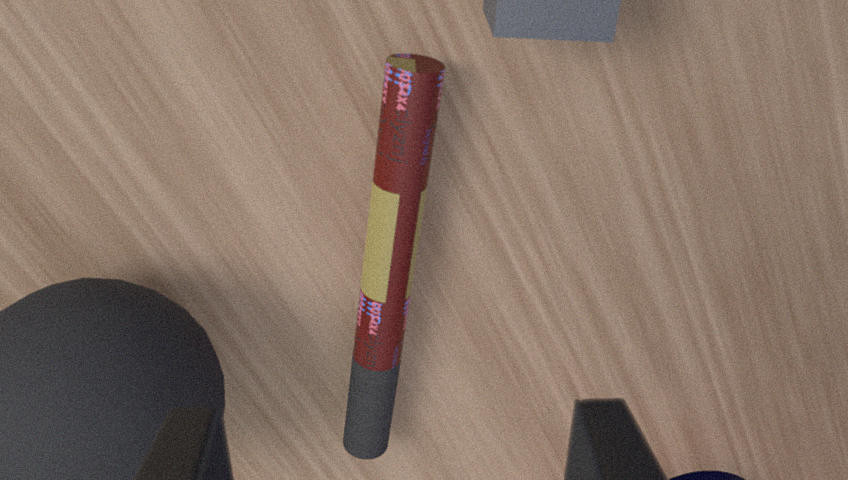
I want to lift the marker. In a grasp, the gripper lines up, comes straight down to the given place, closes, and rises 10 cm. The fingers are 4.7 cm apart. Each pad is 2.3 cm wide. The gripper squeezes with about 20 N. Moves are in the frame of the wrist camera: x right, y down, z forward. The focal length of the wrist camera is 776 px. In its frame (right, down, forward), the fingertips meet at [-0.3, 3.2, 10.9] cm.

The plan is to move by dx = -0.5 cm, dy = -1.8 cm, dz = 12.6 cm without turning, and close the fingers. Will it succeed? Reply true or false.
false
